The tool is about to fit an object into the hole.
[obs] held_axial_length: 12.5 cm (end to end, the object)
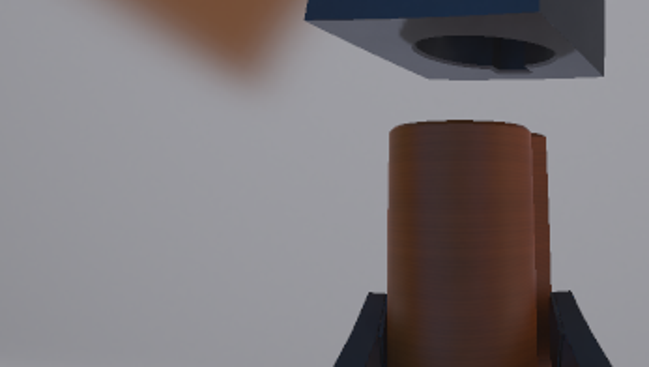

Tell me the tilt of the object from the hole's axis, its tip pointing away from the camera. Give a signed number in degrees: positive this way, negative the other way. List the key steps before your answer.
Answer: If it were straight, the object would be seen about 85° from end-on
It's seen about 82° from end-on
Its back end leans 85 - 82 = 3° towards the camera, so its tip points away from the camera
Answer: 3

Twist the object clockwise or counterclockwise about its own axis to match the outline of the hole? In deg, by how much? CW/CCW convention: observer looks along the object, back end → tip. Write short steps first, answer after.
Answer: Across its tip, its midline runs from (388, 123) to (523, 134)
Matched to the hole, that would run from (424, 119) to (488, 139)
So it's rolled about 37° counterclockwise
Answer: clockwise, 37 deg

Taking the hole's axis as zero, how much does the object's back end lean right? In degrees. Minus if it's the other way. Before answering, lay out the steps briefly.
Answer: Tip at (460, 130)
50 mm back along its center line: (461, 300)
If it were straight, that would be at (446, 298)
The difference has a component of 15.4 px right
At about 3.64 px/mm, that's 15.4 / 3.64 = 4.2 mm
Its back end leans asin(4.2 / 50) = 5° that way, so its tip points left
Answer: 5

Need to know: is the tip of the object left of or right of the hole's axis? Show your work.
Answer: Tip at (460, 130), hole at (484, 54)
Gap along the axis ≈ 22.8 mm
Pushed straight in, it lands at (466, 55)
Its miss has a component of 18.2 px left
Scale that way ≈ 3.38 px/mm
Offset = 18.2 / 3.38 = 5.4 mm
Answer: left

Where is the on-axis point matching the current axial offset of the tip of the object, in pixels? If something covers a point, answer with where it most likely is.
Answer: (479, 131)

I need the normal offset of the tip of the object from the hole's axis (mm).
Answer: 6.1 mm
